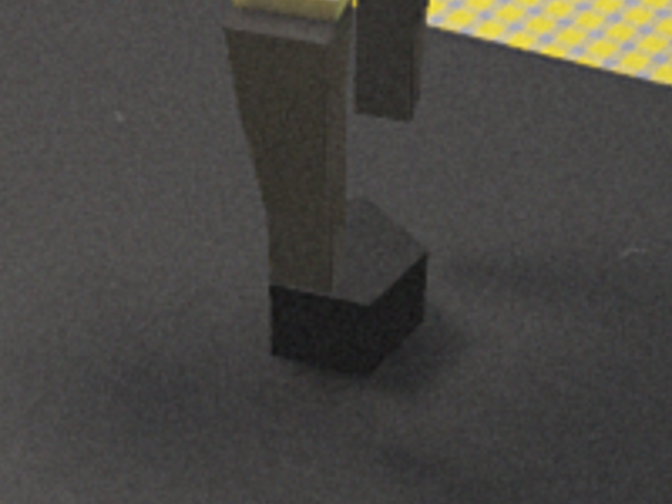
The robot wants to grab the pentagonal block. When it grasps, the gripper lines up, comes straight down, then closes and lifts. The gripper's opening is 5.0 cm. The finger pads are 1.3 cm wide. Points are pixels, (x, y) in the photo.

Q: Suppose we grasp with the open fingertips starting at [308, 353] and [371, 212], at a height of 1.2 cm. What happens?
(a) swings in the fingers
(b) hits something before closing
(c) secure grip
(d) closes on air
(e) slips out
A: c
